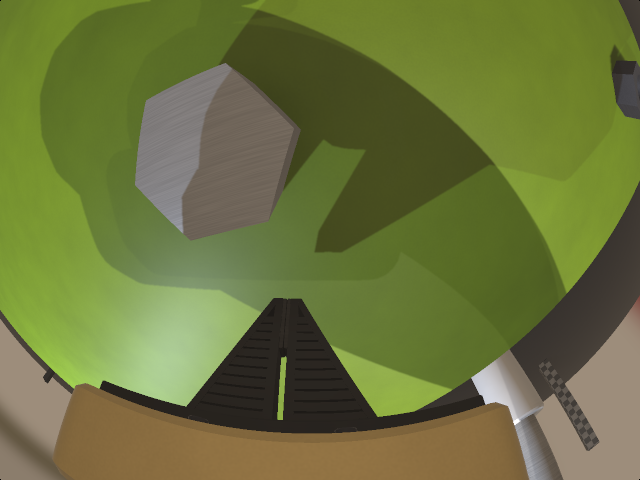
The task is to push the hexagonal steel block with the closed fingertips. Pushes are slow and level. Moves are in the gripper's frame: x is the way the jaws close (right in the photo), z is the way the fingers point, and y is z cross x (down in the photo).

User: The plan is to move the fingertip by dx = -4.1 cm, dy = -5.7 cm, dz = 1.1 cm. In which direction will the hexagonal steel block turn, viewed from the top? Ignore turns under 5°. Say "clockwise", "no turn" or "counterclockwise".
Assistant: clockwise

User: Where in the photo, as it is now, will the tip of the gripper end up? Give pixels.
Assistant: [165, 161]

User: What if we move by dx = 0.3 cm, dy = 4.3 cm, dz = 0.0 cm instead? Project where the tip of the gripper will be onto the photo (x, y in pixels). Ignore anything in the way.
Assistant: [300, 354]
